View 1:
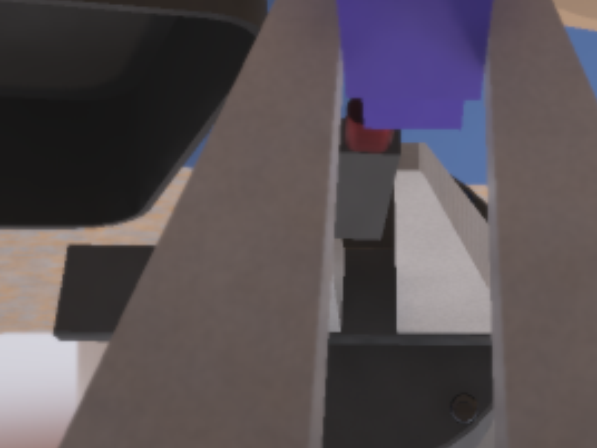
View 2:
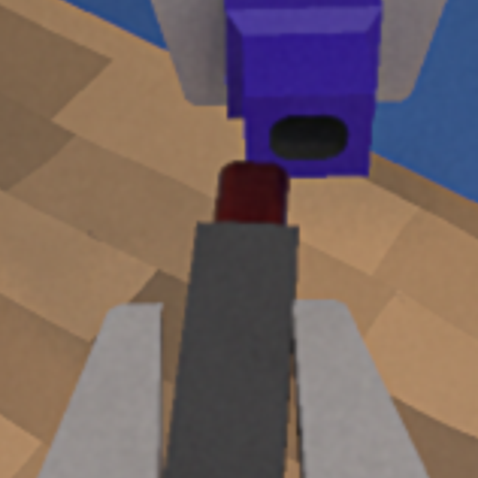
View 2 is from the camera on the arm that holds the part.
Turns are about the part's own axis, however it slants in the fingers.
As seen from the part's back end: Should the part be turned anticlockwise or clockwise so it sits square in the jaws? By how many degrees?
0.1° clockwise
